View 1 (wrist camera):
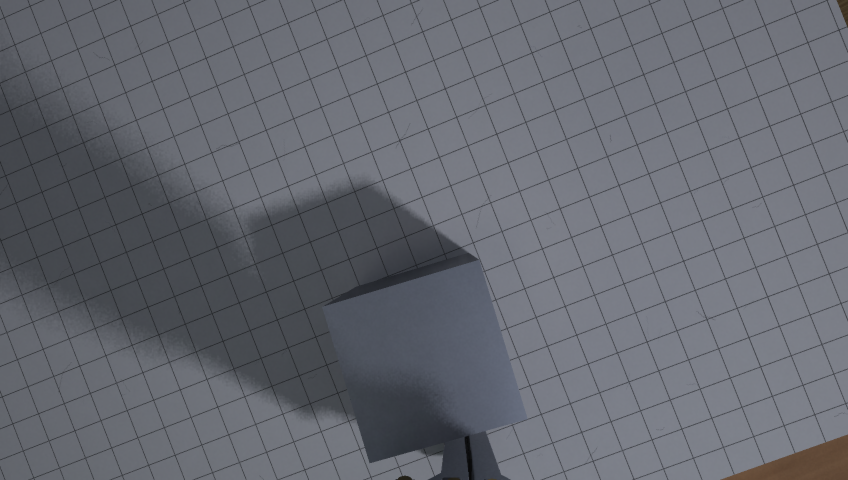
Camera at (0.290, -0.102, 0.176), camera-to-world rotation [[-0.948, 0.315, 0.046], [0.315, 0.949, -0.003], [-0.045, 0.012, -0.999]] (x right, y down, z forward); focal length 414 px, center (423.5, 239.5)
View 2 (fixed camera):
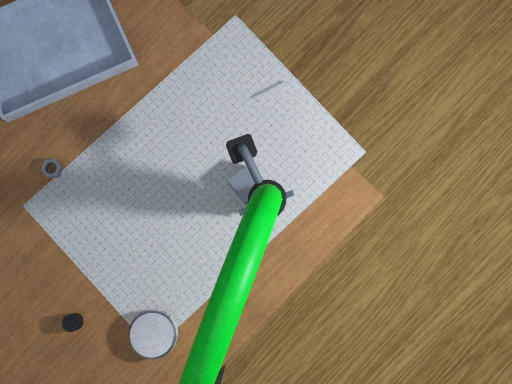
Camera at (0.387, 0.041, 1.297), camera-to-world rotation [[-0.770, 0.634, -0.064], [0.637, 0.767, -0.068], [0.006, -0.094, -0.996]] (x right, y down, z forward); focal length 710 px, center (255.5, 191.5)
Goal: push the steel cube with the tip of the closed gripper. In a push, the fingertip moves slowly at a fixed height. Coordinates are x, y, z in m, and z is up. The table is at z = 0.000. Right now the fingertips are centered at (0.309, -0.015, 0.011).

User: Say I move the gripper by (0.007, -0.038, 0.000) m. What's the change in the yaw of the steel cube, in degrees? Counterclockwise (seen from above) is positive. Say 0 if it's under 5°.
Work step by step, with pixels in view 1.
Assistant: The push goes from (465, 456) to (418, 371).
In view 1, it goes mostly up.
The center of mass is at (427, 341). Projected to the push's height, it's at (428, 332).
The push's line passes left of the center of mass.
Pushing up, left of the center of mass, turns it clockwise.
Answer: -17
